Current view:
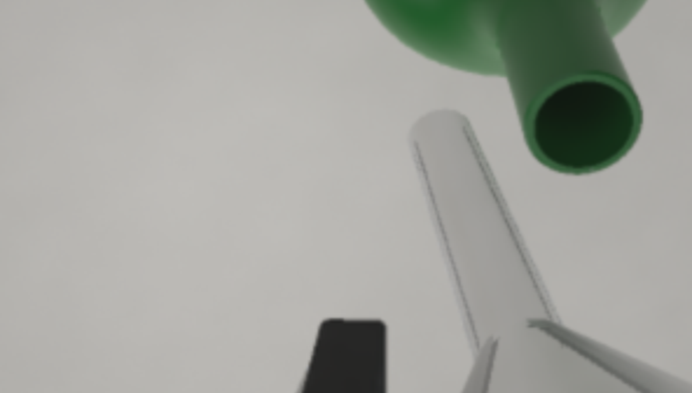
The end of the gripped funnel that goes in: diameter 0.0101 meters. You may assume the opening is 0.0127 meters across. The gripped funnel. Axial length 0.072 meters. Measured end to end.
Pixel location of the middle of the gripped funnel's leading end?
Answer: [439, 135]
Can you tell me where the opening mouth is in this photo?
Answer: [583, 125]
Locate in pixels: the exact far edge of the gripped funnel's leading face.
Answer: [445, 158]
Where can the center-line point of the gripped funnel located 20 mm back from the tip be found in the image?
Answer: [483, 250]
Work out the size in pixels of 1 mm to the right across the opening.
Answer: 8.0
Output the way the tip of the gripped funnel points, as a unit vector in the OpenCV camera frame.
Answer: [-0.23, -0.47, 0.85]
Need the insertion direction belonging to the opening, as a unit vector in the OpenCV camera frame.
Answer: [-0.09, -0.36, 0.93]
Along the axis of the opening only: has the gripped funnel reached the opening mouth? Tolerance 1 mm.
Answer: yes
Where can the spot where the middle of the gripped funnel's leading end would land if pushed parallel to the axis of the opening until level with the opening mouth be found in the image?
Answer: [438, 131]
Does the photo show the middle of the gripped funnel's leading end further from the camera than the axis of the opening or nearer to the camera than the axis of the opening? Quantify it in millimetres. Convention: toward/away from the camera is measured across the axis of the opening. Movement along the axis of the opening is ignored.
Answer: 5 mm nearer
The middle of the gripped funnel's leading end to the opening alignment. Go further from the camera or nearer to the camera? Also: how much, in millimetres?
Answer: 5 mm further
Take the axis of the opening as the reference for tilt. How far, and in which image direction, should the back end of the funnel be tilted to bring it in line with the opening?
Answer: 6.3° to the left
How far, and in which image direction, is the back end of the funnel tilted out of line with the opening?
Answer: 6.3° to the right
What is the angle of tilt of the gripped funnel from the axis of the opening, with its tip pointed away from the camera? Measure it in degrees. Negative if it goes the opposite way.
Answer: -9.2
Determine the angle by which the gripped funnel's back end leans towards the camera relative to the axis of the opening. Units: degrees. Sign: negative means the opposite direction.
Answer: -9.2
